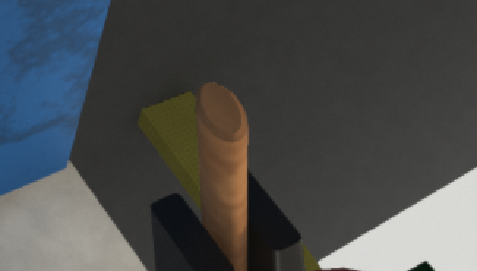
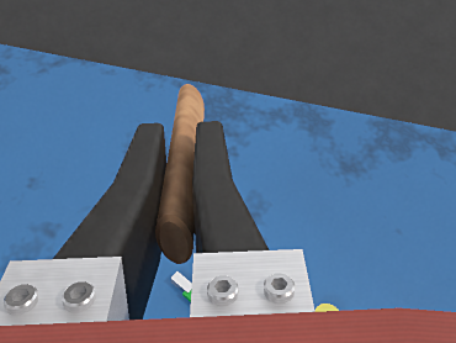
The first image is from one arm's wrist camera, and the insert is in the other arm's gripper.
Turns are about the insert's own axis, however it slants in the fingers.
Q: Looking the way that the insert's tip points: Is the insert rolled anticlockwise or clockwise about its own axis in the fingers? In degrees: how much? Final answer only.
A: 8 degrees anticlockwise
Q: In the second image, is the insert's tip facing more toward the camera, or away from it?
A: Away
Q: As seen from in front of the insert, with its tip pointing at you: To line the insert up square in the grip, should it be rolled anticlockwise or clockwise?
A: Anticlockwise
